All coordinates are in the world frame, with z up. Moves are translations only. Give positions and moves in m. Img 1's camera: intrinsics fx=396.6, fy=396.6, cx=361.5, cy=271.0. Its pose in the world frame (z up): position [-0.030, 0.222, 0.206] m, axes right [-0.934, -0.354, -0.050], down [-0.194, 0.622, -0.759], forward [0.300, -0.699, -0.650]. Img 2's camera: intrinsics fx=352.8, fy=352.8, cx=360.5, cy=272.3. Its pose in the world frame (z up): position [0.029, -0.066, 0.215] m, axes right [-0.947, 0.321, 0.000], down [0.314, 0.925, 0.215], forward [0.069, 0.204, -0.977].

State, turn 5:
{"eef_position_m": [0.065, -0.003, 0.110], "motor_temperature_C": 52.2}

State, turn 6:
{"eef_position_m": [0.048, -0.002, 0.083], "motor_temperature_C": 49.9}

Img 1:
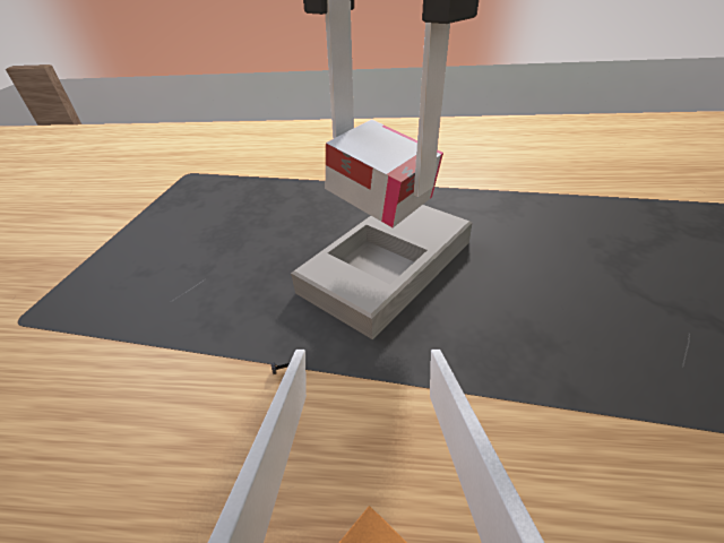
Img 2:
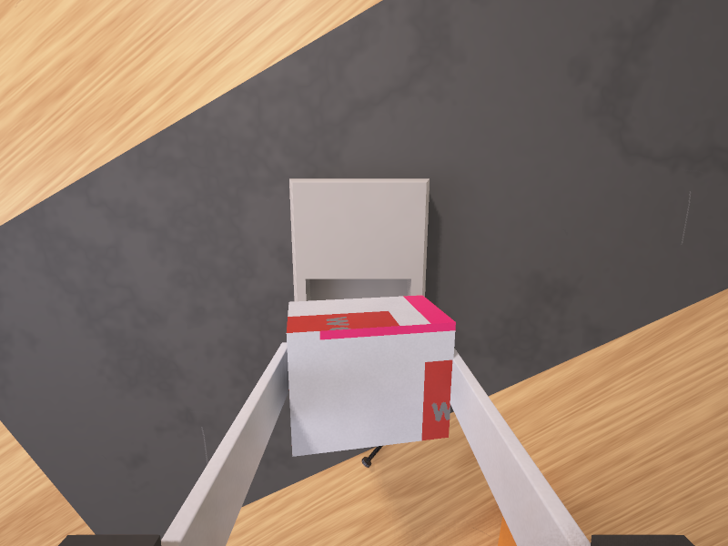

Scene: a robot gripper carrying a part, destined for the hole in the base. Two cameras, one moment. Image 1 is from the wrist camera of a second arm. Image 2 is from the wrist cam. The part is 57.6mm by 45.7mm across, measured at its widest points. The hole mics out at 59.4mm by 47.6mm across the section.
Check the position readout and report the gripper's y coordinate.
-0.002 m
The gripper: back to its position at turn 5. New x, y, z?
[0.065, -0.003, 0.110]
